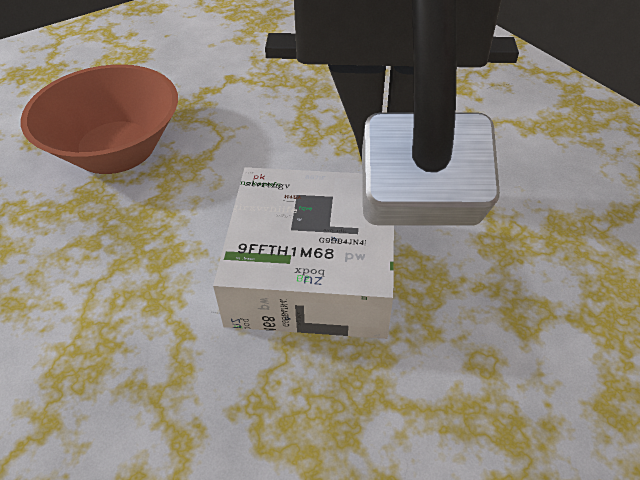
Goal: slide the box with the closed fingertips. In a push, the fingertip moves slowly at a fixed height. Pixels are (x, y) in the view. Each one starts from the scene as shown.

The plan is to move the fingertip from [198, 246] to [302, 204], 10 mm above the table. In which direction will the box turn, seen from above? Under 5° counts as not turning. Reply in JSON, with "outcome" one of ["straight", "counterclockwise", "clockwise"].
{"outcome": "clockwise"}

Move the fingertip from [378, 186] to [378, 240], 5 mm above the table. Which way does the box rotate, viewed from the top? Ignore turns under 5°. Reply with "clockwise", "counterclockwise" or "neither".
clockwise

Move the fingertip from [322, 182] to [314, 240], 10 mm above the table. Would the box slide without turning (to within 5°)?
Yes

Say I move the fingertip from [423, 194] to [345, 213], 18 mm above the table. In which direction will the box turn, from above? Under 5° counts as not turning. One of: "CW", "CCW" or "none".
CCW

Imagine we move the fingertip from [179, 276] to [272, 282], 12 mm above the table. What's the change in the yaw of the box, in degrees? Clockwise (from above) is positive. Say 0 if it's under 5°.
-16

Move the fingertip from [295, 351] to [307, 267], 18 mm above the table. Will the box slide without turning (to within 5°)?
Yes.
